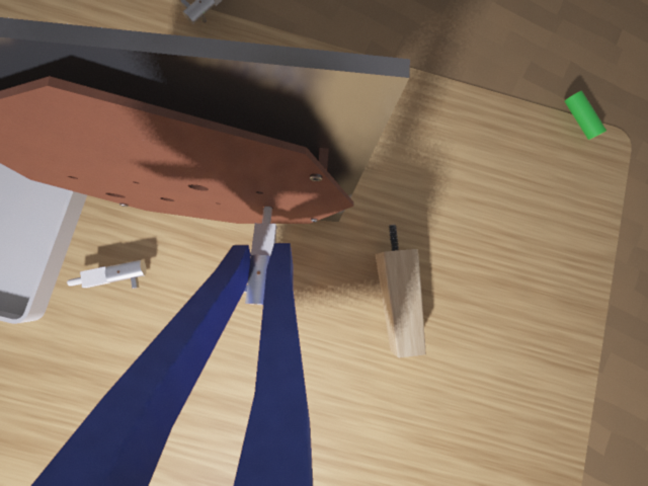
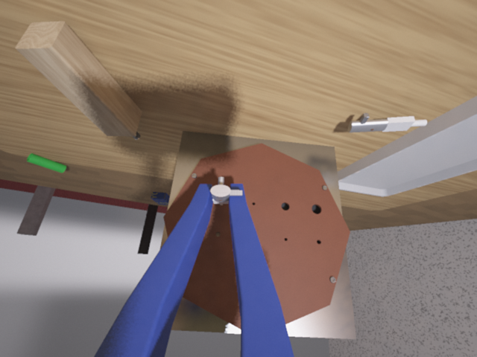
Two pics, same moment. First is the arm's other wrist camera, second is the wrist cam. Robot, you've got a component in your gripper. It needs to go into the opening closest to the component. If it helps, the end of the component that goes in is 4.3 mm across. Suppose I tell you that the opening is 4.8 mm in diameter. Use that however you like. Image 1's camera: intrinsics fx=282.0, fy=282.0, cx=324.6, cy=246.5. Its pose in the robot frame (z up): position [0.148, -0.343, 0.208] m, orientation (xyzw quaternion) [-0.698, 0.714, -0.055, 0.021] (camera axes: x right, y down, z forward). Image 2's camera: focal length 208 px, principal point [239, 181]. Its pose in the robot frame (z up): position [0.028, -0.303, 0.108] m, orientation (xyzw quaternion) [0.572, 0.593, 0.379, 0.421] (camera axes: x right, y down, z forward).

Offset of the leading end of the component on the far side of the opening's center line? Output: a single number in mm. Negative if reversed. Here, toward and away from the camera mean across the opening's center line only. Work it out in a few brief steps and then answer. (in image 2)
Image 2: tip at [221, 202], opening at [221, 200]
Image 1: tip at [268, 207], opening at [268, 207]
Let g be the gap along the axis, d the offset away from image 2's camera, and s the offset to the right in image 2
s ≈ -0.1 mm
In image 2 it looks -1.2 mm out along the axis: 0.26 g + 0.96 d = -1.2
In image 1 it looks 0.2 mm out along the axis: 0.97 g + 0.22 d + 0.06 s = 0.2
Solving: g = 0.5 mm, d = -1.4 mm
Answer: -1.4

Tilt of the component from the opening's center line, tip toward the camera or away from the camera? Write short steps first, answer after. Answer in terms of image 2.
If it were straight, the component would be seen about 15° from end-on
It's seen about 8° from end-on
Its rear end leans 15 - 8 = 7° toward the camera, so its tip points away from the camera
Answer: Away
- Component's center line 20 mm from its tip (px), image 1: [263, 246]
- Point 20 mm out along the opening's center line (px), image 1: [265, 246]
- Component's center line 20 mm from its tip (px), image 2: [221, 198]
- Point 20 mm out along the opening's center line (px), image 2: [221, 193]
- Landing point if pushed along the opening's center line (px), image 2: [221, 202]
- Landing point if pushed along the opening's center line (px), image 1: [268, 206]

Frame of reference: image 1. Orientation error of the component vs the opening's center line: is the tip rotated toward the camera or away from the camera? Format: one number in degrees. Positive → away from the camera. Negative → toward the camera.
7

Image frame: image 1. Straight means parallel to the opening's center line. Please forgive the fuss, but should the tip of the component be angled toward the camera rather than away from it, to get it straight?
Yes

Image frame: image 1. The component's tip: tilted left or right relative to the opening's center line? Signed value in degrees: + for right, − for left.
1
